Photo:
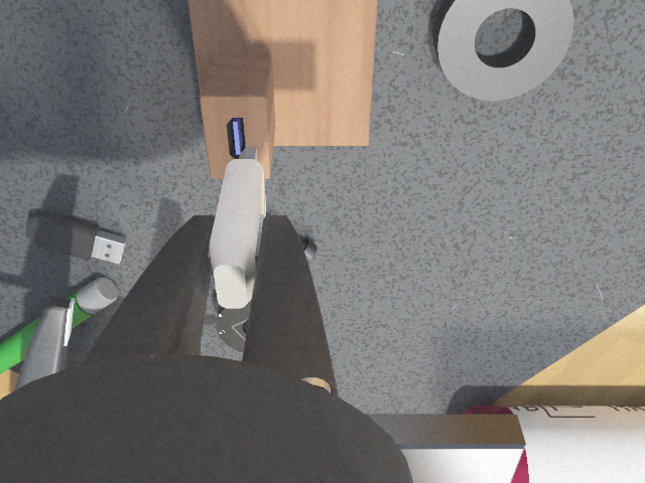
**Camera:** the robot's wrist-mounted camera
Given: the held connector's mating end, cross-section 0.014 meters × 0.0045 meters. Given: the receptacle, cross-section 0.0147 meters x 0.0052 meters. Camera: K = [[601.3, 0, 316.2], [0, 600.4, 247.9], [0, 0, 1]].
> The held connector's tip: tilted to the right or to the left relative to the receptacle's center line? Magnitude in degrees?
0.0°

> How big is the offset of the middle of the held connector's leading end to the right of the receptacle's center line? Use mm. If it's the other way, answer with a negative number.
5.2

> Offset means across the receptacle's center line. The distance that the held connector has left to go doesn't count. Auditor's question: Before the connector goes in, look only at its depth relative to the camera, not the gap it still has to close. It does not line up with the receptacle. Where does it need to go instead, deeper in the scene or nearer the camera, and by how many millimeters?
Deeper in the scene, 6.7 mm

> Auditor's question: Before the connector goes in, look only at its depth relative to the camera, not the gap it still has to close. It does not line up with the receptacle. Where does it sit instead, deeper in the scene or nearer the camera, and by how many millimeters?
Nearer the camera, 6.7 mm

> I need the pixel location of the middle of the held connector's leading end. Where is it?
(249, 169)

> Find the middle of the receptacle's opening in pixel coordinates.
(236, 139)

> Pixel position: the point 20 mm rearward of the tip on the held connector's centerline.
(242, 214)

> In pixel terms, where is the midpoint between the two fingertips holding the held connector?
(241, 222)

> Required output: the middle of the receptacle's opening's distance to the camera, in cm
18.7 cm

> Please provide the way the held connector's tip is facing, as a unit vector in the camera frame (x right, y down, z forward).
[0.00, -0.63, 0.77]

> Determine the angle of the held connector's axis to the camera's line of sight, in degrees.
32.5

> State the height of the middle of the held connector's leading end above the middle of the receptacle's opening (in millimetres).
25.5

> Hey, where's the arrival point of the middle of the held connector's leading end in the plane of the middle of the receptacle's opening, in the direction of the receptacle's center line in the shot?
(257, 124)

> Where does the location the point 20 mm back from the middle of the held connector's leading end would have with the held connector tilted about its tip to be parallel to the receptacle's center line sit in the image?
(242, 214)
